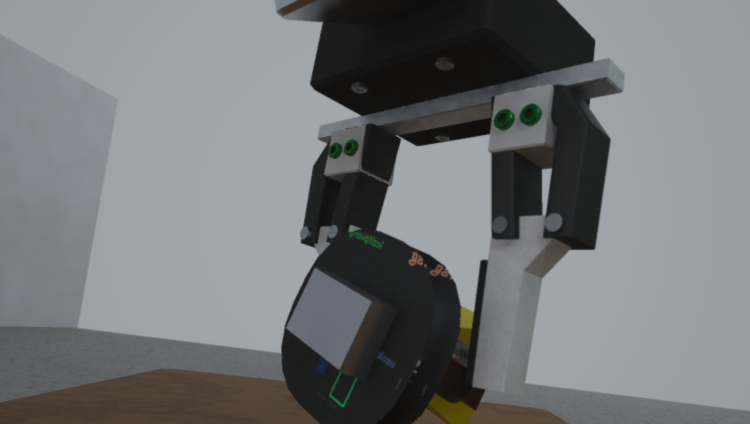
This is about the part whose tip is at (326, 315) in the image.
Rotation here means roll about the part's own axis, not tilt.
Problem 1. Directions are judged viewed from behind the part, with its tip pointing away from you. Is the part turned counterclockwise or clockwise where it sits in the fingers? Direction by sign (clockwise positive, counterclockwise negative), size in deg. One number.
-18
